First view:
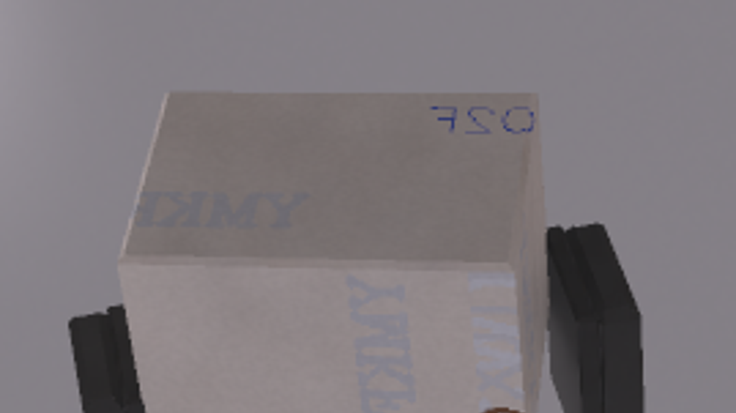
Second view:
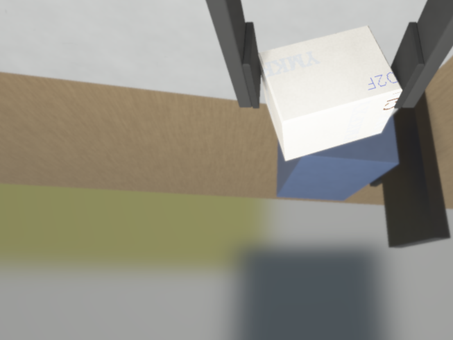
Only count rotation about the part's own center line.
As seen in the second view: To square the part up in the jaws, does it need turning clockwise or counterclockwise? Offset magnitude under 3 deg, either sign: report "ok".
Clockwise
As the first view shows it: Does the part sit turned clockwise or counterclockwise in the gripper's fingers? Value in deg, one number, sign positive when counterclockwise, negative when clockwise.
-17.7
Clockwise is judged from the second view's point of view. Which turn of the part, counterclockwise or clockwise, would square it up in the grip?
Clockwise
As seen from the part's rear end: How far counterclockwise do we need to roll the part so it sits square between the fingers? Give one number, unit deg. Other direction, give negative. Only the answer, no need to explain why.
-17.7
